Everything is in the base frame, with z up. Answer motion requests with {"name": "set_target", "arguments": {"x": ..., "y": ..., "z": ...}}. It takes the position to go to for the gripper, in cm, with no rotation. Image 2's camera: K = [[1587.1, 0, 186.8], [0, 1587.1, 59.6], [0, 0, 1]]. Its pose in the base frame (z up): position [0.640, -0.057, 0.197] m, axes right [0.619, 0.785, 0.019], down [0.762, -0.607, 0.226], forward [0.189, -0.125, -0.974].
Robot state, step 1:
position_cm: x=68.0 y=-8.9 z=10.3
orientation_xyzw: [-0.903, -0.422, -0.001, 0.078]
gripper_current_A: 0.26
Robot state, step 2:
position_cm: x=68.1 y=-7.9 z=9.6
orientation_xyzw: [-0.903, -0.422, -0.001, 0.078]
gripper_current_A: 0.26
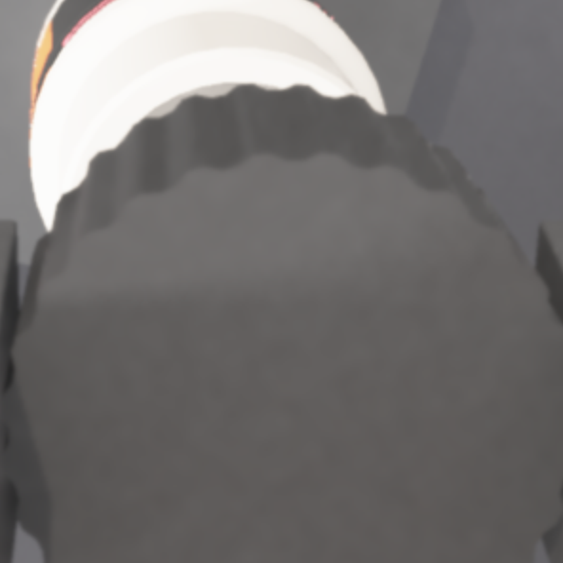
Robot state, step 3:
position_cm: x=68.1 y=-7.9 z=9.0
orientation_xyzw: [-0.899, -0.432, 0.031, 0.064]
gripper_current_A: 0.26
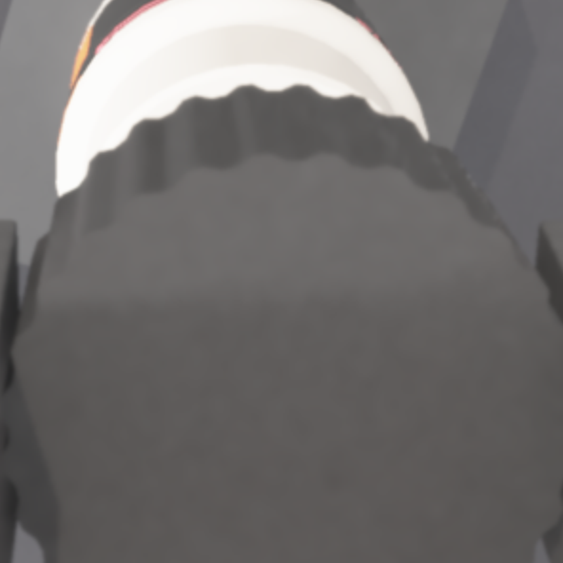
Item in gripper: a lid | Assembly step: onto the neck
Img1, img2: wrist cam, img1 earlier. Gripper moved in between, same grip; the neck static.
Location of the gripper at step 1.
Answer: x=68.0 y=-8.9 z=10.3
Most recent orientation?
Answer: [-0.899, -0.432, 0.031, 0.064]
